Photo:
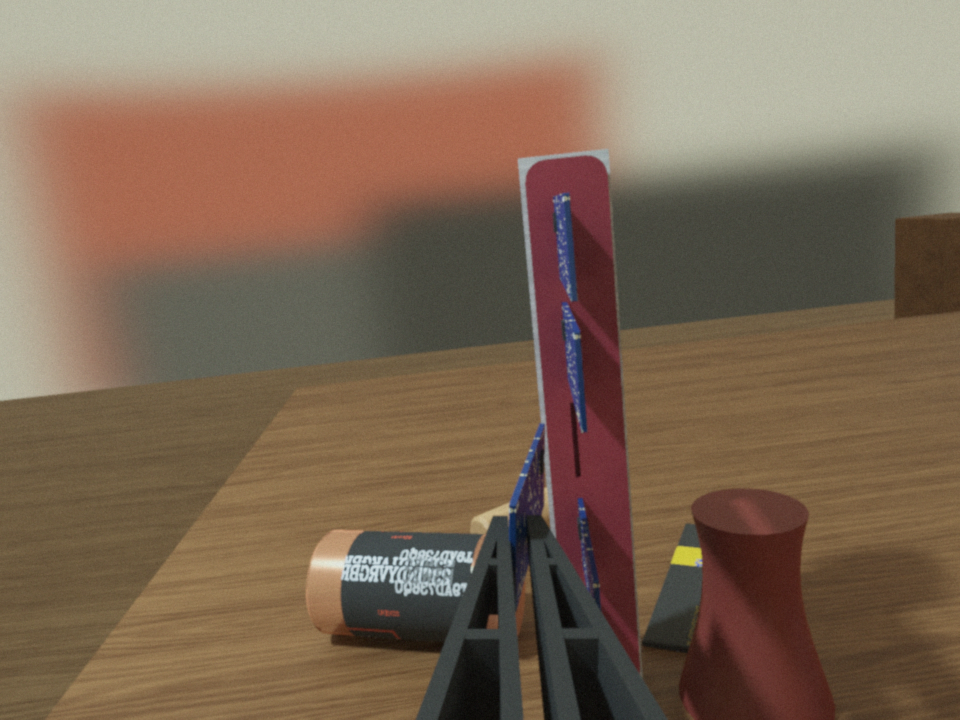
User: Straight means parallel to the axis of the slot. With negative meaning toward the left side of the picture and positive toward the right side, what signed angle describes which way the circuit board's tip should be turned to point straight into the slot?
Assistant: -8°
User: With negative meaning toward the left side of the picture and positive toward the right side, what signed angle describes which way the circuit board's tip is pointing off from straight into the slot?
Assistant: +8°
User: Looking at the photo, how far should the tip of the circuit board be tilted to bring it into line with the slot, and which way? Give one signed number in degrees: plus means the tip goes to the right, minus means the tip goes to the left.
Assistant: -8°
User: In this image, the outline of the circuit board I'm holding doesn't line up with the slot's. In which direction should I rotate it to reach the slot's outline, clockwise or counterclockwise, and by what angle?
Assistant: Counterclockwise, 5°.
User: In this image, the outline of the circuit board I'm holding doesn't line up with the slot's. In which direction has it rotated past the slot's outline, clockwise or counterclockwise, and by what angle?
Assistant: Clockwise, 5°.
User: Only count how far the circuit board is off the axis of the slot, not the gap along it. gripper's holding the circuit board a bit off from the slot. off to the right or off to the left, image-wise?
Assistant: to the left
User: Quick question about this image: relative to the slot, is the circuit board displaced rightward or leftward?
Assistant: It's displaced leftward.
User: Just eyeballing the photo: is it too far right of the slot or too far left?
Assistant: It's too far left.
